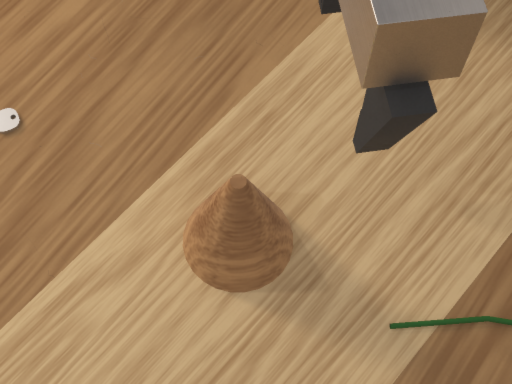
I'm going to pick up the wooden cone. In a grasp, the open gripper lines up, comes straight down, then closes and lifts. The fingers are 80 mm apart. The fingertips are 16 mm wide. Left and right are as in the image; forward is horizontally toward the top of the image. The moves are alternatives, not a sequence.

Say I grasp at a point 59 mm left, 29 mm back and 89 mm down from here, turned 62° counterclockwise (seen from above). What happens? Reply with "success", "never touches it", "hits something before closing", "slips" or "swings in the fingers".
success

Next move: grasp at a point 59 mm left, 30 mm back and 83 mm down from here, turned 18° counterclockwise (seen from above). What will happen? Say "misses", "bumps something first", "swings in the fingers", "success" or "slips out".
success

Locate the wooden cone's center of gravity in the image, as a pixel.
[238, 225]

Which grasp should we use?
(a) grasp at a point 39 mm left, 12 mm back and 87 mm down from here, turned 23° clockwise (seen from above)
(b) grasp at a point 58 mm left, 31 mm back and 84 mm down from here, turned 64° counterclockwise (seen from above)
(b)

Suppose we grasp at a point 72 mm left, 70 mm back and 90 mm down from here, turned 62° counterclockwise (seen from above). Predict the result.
The fingers miss it, and close on air.

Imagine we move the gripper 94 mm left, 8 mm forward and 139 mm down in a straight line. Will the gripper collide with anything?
Yes

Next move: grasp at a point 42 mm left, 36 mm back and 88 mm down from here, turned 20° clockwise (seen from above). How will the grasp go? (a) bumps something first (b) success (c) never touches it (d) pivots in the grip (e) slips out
e

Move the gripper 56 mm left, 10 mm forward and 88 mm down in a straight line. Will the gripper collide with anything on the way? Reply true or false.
true

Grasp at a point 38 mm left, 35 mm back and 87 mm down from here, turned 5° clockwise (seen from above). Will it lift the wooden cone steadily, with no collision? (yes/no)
no

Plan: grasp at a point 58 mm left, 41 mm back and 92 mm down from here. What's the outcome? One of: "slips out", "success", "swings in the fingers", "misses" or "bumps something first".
success

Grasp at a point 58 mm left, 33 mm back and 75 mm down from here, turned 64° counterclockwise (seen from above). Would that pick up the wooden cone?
Yes.

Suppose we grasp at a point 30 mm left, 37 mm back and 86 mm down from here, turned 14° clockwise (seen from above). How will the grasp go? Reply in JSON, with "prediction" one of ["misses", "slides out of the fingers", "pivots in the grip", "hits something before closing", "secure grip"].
{"prediction": "misses"}
